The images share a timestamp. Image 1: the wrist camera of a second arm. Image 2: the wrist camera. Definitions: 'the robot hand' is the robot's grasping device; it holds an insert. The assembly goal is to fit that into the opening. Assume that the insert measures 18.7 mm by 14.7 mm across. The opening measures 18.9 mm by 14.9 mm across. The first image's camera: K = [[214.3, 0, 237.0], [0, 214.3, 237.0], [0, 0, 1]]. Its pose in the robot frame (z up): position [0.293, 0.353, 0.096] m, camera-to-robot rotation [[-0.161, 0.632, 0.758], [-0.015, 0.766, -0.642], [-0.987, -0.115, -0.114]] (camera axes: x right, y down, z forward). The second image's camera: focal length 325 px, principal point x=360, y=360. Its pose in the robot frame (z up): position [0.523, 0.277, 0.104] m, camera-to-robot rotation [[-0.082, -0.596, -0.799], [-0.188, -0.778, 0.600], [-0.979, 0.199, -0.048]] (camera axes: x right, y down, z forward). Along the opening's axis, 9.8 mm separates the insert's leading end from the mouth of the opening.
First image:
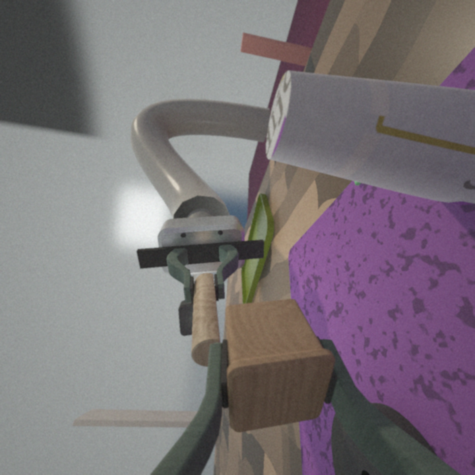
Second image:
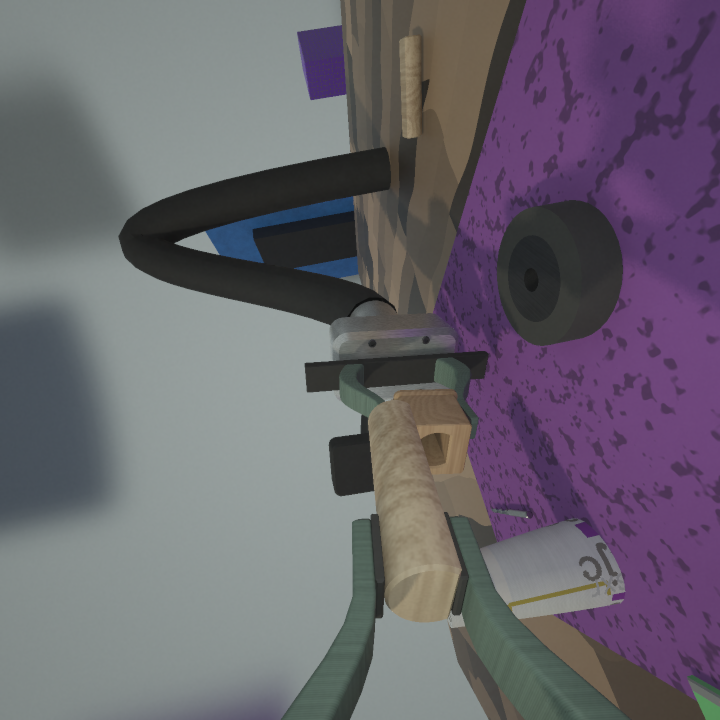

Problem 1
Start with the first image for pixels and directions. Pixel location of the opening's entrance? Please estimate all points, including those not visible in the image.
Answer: x=260, y=328
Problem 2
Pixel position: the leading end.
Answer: x=210, y=354
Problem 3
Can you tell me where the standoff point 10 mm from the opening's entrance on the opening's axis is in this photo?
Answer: x=255, y=310
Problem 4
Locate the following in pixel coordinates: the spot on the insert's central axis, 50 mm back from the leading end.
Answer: x=207, y=292
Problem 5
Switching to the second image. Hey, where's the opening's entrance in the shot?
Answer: x=436, y=451
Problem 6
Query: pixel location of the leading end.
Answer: x=392, y=420
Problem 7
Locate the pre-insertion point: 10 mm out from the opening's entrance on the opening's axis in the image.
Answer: x=442, y=468
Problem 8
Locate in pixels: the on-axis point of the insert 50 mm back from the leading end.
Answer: x=419, y=544
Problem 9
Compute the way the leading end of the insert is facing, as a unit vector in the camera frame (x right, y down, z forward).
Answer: [-0.03, -0.41, 0.91]
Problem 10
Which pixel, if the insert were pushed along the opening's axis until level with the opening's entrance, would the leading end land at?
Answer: x=389, y=405
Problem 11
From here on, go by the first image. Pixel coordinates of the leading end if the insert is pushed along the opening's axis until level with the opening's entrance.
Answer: x=211, y=374
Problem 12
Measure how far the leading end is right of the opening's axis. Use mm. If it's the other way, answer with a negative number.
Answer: -24
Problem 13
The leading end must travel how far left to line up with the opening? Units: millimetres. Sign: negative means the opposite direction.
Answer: -24
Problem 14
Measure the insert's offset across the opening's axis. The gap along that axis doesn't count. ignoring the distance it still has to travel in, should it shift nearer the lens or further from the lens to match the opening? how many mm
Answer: nearer the lens, 23 mm
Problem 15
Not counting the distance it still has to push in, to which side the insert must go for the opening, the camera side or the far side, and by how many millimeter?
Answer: To the camera side, 23 mm.
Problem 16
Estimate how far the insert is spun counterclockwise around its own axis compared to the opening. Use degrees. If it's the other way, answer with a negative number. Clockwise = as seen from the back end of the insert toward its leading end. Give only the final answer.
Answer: -3
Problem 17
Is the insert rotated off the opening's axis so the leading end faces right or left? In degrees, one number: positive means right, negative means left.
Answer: 1
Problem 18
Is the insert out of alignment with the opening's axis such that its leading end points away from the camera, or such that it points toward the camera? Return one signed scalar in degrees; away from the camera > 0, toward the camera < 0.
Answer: -2
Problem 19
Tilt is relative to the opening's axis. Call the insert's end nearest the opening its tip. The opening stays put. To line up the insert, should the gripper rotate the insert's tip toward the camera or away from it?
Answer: Rotate the tip 2° away from the camera.
